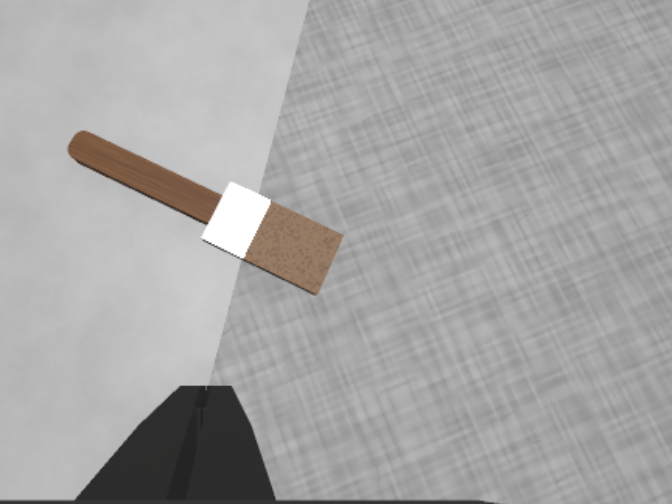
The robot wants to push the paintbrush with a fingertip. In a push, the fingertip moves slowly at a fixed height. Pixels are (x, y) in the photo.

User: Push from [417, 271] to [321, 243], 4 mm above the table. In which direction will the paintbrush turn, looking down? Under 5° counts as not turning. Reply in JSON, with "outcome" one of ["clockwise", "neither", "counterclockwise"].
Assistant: {"outcome": "neither"}
